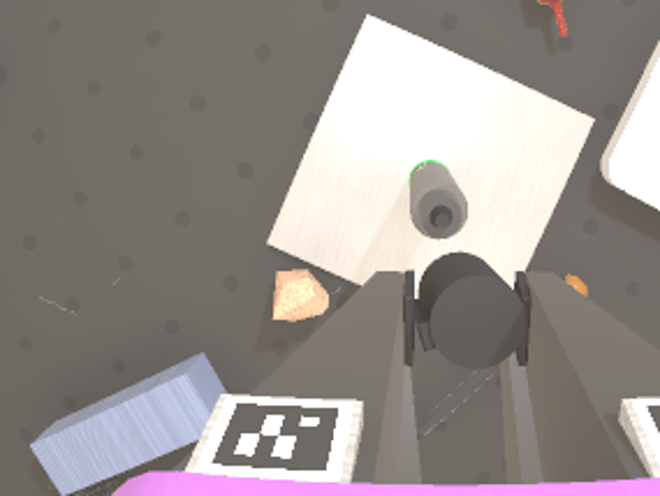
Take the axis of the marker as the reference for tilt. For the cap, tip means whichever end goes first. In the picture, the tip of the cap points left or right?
left
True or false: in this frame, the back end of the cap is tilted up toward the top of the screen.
True
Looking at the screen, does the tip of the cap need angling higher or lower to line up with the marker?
Higher
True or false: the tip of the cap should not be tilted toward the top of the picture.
False
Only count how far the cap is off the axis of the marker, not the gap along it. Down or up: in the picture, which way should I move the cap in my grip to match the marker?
up
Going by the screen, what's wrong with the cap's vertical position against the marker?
It's low
